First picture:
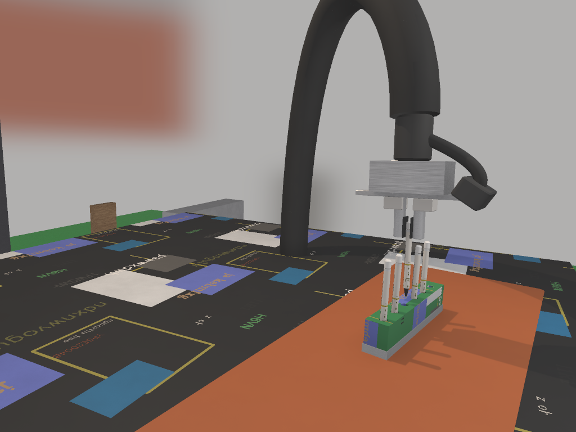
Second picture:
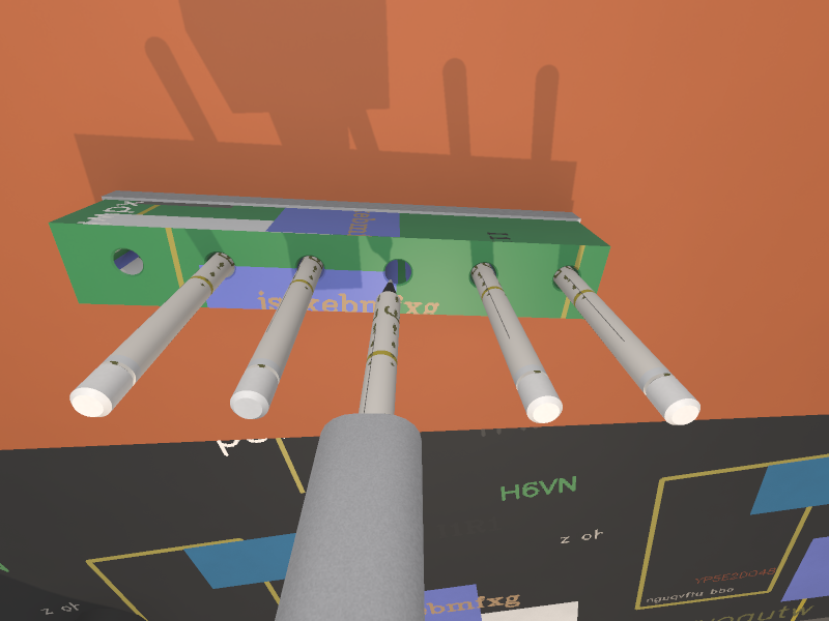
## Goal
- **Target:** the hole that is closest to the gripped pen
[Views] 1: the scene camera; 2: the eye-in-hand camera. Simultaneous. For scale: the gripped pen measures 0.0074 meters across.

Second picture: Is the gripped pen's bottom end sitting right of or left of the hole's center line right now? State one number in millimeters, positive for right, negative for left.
-3
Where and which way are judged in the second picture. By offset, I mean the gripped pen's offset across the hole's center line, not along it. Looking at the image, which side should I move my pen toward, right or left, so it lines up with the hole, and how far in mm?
Right, 3 mm
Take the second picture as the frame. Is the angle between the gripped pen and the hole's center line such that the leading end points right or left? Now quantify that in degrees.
Right, 2°
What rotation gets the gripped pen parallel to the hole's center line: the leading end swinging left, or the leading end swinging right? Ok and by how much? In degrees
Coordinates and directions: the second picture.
Left, 2°
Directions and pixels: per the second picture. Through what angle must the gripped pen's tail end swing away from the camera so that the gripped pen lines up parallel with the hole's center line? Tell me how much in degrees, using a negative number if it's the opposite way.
-3
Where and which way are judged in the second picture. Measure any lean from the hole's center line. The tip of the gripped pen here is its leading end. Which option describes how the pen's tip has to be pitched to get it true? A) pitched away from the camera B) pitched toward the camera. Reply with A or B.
A
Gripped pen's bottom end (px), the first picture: (405, 298)
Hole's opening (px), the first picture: (404, 304)
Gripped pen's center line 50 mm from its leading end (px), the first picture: (407, 258)
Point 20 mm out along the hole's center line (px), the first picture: (405, 288)
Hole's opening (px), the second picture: (398, 272)
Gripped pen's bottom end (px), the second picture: (390, 280)
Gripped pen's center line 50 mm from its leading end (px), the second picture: (379, 382)
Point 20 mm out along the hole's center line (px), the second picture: (398, 299)
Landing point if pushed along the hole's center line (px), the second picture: (390, 272)
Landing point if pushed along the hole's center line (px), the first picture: (405, 303)
